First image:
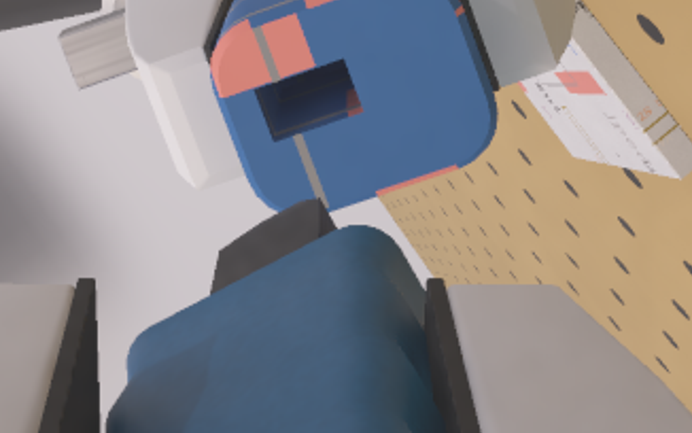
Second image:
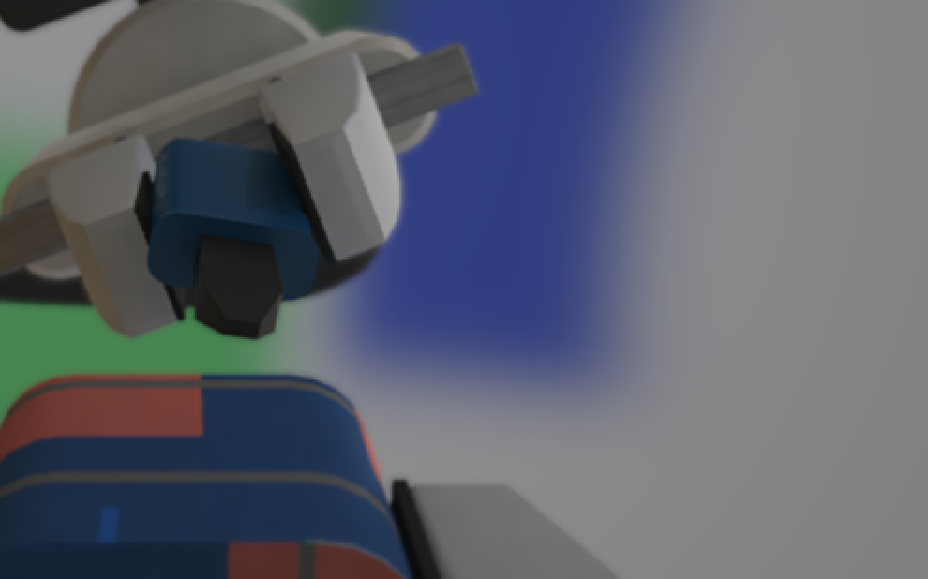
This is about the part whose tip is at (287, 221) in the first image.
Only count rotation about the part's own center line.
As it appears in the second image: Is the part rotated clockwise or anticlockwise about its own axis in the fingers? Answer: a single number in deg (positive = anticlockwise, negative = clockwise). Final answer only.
-30
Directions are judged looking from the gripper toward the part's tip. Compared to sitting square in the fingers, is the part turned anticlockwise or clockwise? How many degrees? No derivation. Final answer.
30 deg anticlockwise
